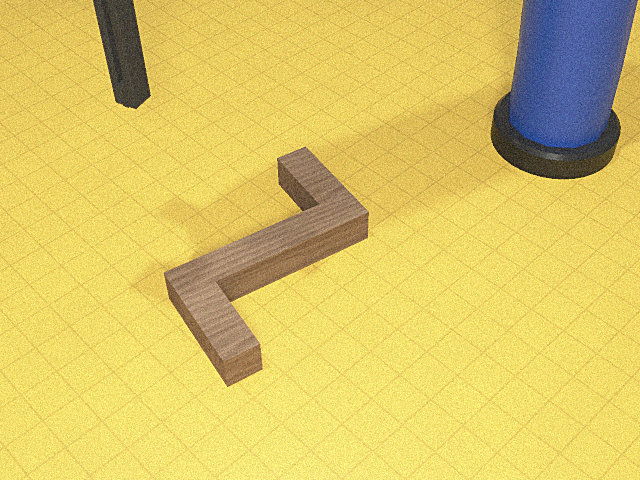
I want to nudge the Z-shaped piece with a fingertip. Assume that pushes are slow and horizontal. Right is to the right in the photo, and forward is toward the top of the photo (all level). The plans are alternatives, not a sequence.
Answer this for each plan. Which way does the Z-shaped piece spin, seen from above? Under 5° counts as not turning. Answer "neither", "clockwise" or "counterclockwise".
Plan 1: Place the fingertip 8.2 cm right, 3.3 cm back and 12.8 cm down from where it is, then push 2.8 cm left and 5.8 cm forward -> neither
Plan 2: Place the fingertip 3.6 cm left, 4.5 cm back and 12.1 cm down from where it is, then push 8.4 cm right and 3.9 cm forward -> neither
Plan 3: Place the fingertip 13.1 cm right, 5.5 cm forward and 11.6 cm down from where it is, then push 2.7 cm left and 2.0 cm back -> neither
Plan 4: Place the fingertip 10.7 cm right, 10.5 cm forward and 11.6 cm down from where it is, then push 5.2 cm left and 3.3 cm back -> counterclockwise
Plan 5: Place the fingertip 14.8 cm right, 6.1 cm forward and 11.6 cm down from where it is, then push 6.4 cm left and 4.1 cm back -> neither
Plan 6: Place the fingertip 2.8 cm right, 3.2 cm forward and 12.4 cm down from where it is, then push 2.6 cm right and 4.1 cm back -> counterclockwise
